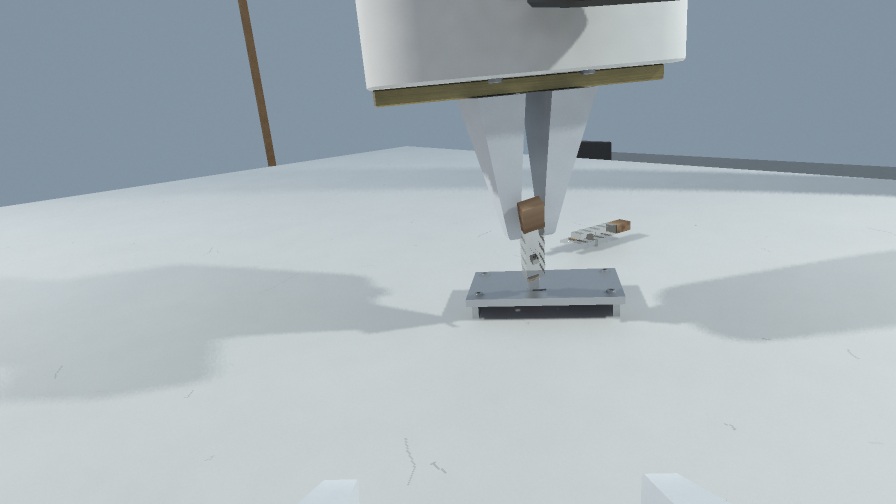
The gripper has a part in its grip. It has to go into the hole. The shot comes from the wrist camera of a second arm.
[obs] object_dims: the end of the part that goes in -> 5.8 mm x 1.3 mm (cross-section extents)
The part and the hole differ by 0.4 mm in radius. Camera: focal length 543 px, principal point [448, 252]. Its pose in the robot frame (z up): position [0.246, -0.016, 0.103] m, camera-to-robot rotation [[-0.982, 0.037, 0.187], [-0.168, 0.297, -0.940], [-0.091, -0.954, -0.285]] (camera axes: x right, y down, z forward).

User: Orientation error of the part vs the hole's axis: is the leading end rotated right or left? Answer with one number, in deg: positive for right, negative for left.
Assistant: 0
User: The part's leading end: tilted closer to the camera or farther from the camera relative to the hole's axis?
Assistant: farther
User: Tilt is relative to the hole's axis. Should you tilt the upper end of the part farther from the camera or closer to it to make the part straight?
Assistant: farther
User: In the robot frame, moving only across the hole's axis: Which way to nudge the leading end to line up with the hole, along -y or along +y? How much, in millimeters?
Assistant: -y, 0.5 mm
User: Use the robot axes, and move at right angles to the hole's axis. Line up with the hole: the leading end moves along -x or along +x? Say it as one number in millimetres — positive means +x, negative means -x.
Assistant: -2.3
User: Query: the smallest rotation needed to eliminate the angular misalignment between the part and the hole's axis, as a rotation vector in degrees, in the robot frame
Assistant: [31, 1, 0]
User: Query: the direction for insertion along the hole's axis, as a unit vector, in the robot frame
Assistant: [0.00, 0.00, -1.00]
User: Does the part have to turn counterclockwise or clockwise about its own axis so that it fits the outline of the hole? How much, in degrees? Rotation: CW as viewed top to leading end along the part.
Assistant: Hard to tell from this view: somewhere between 33° clockwise and 4° counterclockwise. I'd look again from closer, or from another side.
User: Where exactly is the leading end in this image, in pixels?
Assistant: [534, 288]
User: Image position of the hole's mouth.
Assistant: [539, 289]
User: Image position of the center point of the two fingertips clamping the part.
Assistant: [529, 235]
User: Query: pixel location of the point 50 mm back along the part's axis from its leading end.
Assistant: [530, 210]
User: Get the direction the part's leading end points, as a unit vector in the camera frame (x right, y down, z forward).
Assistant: [0.14, 0.67, 0.73]
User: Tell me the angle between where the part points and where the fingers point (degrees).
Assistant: 31°
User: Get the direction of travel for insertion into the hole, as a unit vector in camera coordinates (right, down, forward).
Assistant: [0.09, 0.95, 0.28]
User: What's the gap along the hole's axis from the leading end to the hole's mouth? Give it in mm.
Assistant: 0.9 mm
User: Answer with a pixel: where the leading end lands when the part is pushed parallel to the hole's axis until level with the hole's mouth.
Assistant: [534, 290]
